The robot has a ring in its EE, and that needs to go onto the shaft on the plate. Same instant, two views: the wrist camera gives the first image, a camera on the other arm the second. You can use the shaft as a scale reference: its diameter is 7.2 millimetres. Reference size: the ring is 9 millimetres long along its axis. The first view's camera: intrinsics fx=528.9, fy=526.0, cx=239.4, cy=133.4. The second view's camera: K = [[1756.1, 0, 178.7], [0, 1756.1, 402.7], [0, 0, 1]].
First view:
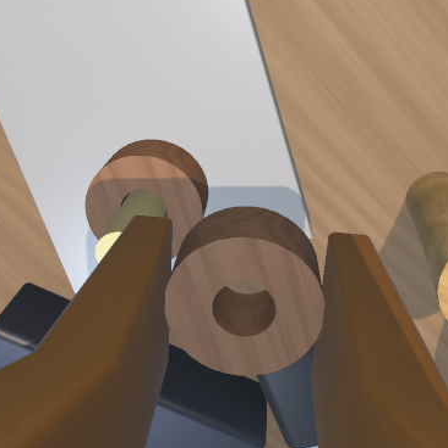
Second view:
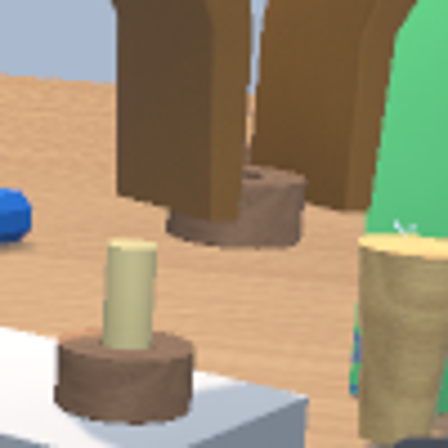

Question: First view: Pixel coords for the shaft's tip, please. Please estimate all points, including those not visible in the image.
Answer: (119, 254)
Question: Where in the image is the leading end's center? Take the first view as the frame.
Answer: (247, 269)
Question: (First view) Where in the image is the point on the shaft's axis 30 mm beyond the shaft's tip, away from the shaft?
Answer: (28, 422)
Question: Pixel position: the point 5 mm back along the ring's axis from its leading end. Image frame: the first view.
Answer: (245, 289)
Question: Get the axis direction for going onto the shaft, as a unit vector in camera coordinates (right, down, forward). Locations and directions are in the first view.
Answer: [0.06, -0.29, 0.96]
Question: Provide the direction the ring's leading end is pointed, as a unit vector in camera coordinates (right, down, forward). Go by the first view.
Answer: [0.06, -0.29, 0.96]
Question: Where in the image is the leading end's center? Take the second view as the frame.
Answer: (233, 236)
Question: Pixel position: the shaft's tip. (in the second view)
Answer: (132, 244)
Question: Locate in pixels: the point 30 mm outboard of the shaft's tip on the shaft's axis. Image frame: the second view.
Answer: (146, 32)
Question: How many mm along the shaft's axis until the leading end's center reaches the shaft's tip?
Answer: 0.1 mm
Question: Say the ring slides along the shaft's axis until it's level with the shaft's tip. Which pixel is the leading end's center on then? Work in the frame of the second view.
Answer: (233, 237)
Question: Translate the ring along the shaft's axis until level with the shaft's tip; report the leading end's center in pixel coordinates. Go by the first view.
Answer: (247, 269)
